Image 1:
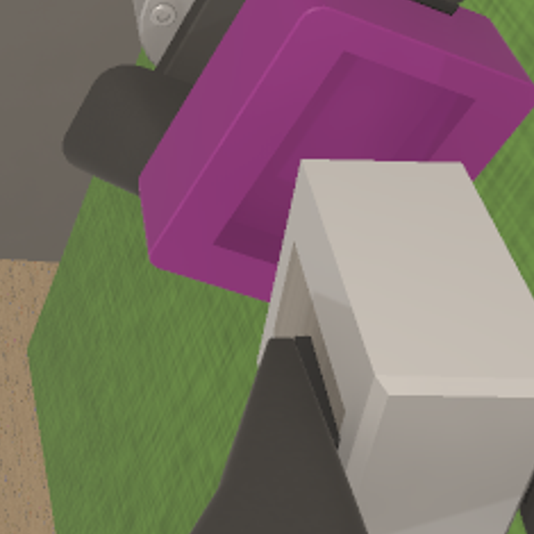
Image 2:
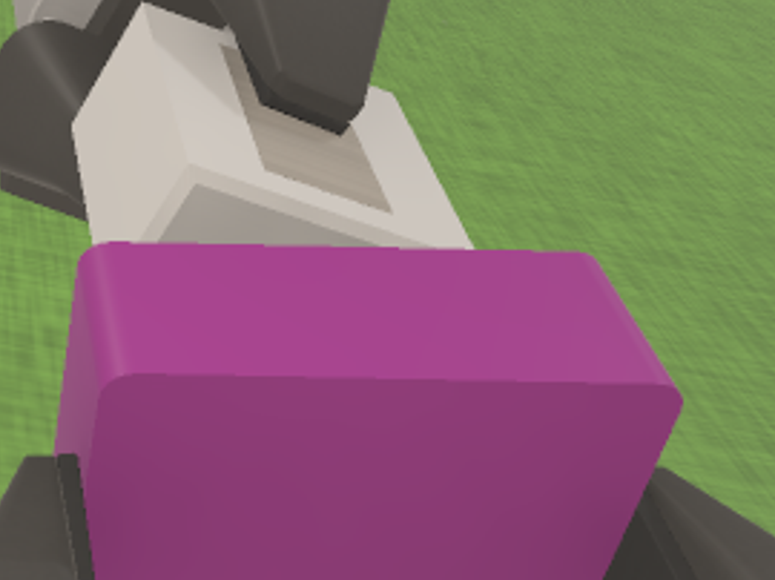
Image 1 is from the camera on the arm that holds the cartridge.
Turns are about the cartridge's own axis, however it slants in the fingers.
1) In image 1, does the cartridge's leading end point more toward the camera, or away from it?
Away
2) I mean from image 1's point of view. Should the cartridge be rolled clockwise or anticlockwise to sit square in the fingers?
Anticlockwise
